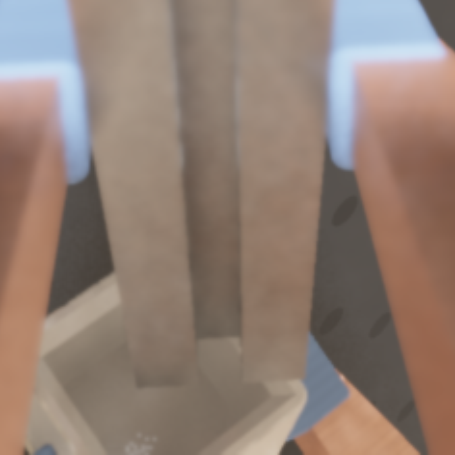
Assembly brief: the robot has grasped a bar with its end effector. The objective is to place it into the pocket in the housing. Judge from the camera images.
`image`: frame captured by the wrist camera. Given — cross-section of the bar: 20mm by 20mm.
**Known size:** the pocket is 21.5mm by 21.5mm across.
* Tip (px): (216, 303)
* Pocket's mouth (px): (158, 371)
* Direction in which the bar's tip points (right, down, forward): [0.02, 0.66, 0.75]
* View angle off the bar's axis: 24.1°
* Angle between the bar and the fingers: 57.7°
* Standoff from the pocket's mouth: 11.5 mm
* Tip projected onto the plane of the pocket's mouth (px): (206, 338)
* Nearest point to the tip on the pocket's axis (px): (166, 337)
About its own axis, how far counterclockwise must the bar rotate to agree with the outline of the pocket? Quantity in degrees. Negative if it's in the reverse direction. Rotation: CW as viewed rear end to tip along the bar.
35.6
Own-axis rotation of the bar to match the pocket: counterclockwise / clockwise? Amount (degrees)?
Counterclockwise, 35.6°
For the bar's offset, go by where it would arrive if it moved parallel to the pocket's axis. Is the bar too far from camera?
Yes
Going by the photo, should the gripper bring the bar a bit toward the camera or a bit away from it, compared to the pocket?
A bit toward the camera, 6.0 mm.
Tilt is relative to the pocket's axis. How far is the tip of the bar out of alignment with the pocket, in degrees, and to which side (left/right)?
8.4 degrees, right
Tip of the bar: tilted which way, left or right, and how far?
8.4° to the right
